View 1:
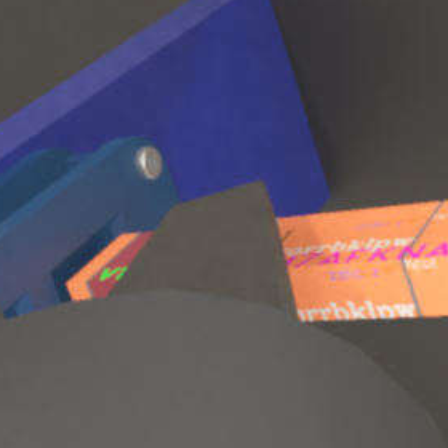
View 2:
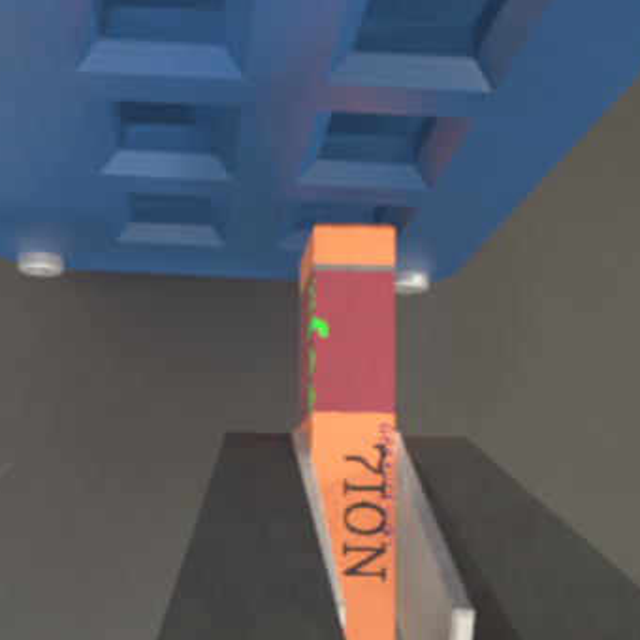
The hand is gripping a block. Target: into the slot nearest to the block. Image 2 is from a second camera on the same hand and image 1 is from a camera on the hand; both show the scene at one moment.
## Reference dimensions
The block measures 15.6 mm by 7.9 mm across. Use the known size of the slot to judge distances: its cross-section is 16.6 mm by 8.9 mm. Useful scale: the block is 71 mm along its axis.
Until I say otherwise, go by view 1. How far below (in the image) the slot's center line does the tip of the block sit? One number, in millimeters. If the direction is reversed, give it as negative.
0.9

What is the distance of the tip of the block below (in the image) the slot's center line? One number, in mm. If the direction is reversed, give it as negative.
0.9

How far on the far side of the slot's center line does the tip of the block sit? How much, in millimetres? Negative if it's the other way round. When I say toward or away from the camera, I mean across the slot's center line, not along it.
-2.0

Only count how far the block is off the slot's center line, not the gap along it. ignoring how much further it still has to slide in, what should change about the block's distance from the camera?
make it farther

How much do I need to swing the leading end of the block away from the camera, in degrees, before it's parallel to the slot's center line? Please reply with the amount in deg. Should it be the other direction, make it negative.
-0.6

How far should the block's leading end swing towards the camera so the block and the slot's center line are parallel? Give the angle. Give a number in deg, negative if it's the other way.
0.6

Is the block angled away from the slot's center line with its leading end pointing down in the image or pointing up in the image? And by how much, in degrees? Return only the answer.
1.3 degrees down
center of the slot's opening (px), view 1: (100, 275)
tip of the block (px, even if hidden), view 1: (101, 280)
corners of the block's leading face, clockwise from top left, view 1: (66, 285), (118, 239), (133, 277), (83, 324)
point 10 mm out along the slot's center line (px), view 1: (150, 272)
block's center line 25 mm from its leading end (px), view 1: (235, 271)
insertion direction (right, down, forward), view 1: [-0.79, 0.09, 0.61]
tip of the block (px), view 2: (345, 241)
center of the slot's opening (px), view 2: (341, 229)
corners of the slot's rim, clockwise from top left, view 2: (306, 206), (396, 210), (372, 250), (293, 246)
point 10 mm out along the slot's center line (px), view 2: (338, 322)
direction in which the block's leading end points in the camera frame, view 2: [0.02, -0.99, 0.14]
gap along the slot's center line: 1.9 mm
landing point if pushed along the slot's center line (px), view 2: (345, 224)
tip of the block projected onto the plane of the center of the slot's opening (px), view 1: (92, 281)
